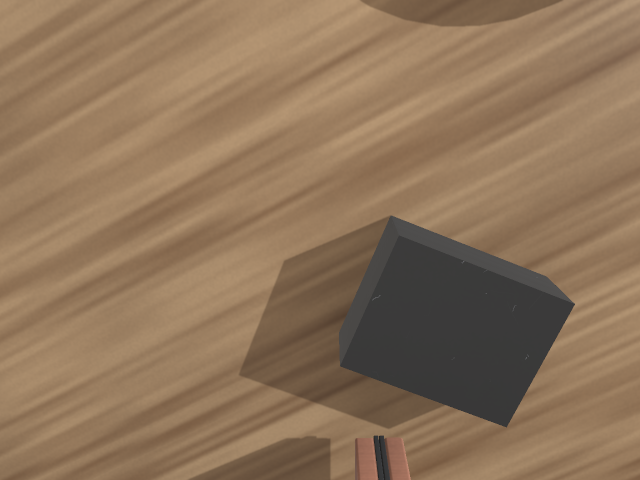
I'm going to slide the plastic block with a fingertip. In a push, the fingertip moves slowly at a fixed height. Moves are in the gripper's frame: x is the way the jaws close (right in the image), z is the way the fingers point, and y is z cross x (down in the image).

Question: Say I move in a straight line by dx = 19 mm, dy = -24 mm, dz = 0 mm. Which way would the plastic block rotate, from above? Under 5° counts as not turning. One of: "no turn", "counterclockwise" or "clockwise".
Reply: counterclockwise

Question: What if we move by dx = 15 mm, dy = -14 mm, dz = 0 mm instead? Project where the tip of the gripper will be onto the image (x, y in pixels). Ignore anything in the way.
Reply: (446, 416)
